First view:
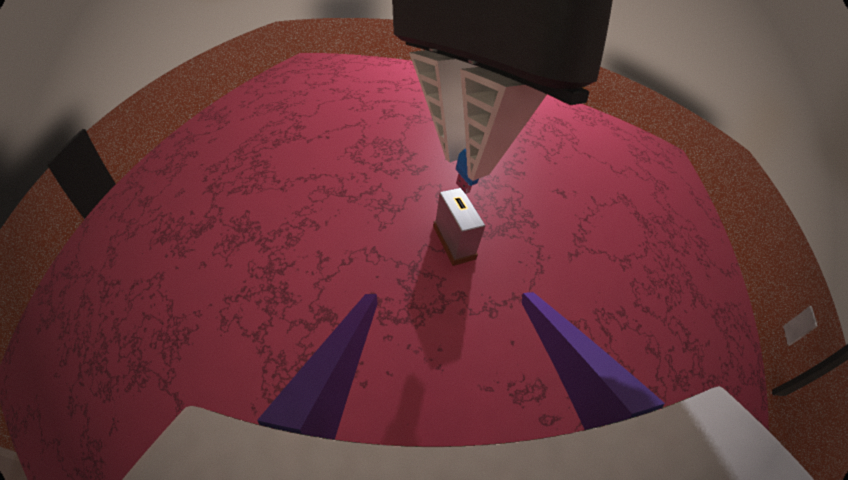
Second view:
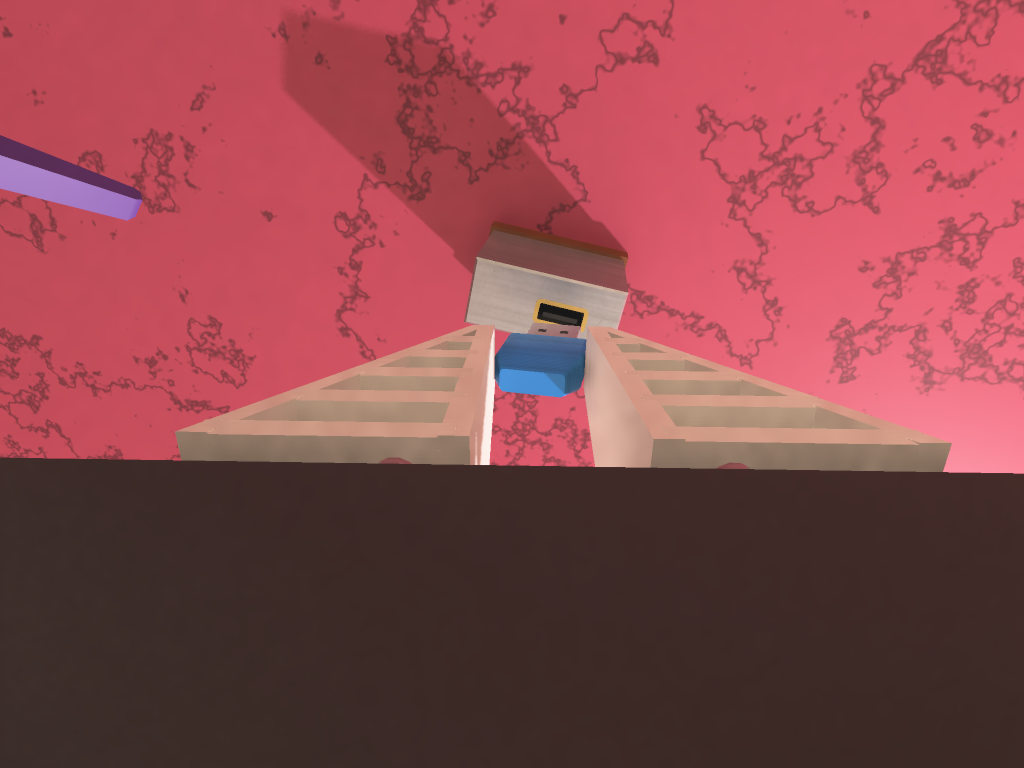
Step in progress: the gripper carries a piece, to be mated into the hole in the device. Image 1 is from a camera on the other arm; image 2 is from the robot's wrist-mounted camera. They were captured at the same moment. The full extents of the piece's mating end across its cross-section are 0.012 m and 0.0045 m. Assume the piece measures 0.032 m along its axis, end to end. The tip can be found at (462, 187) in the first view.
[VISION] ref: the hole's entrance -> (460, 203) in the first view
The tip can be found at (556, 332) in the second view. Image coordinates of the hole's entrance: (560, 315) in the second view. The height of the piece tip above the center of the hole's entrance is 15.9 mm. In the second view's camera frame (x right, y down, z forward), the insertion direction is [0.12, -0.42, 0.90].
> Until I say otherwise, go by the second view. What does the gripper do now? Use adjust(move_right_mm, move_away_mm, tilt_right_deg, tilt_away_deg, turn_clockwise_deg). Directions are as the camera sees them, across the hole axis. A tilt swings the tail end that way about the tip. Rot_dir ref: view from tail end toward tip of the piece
adjust(0.3, 1.1, 6, 1, 11)
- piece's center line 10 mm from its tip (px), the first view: (465, 178)
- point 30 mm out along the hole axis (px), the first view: (467, 172)
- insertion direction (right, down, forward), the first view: [-0.07, 0.63, 0.78]
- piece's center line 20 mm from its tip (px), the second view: (542, 361)
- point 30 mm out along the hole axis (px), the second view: (553, 359)
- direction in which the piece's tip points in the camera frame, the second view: [0.22, -0.39, 0.89]
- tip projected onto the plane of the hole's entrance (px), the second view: (559, 311)
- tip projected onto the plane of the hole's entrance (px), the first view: (459, 203)
